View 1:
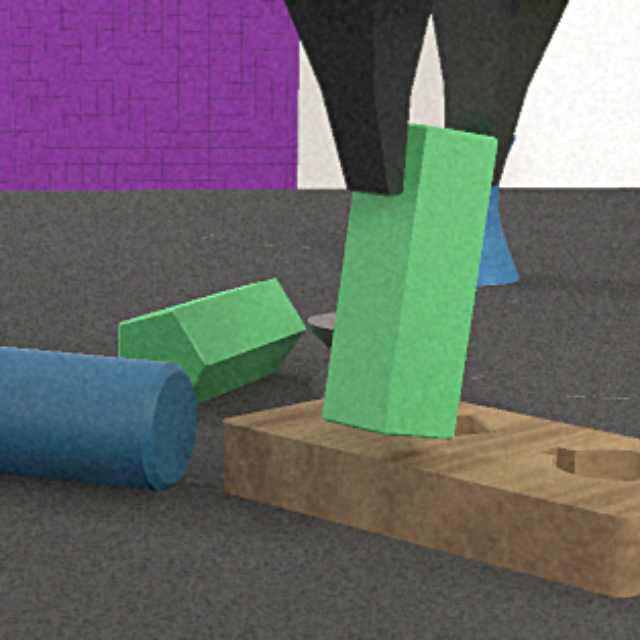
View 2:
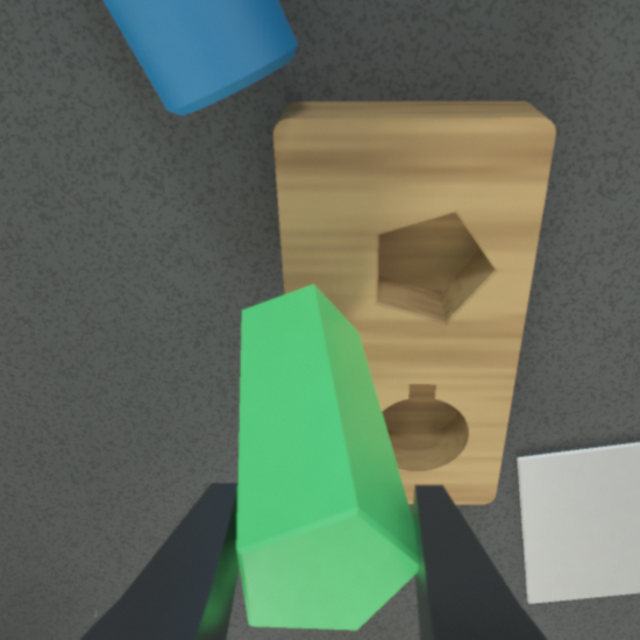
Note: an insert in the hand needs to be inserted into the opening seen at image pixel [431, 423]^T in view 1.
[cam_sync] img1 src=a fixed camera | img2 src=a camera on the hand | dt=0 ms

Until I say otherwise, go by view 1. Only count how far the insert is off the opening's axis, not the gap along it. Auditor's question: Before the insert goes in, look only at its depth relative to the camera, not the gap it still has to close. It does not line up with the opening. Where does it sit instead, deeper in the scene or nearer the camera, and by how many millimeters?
Nearer the camera, 36 mm

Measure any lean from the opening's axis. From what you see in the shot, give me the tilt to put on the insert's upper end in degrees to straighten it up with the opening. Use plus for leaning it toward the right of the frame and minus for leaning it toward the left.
-6°

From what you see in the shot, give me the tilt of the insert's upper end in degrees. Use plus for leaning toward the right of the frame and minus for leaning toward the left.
6°

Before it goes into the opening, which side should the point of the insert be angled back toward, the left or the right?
It should be angled back toward the right.

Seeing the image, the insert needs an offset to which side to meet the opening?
The right

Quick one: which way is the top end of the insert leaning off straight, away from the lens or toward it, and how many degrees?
Away from the lens, 7°

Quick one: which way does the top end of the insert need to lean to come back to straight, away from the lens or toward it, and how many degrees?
Toward the lens, 7°

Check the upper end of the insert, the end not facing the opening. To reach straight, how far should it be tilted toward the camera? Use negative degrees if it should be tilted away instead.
7°
